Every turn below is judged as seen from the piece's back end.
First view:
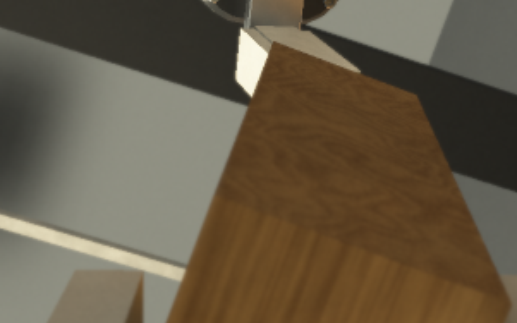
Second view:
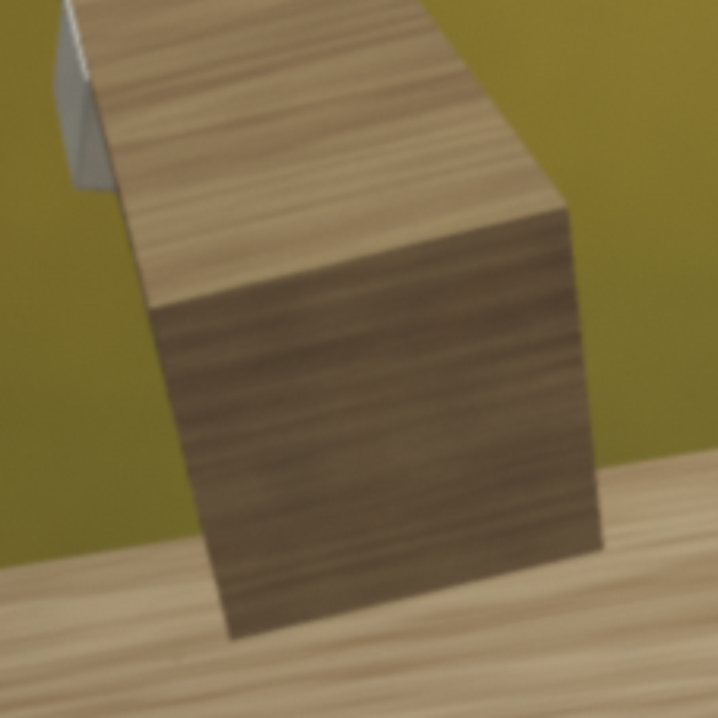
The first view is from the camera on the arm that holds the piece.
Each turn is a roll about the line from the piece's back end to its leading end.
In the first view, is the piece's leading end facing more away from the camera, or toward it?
Away
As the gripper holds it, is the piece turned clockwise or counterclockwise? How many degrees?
Clockwise, 19°
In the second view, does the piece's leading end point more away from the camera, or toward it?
Toward
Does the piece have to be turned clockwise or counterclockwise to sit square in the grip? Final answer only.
Counterclockwise
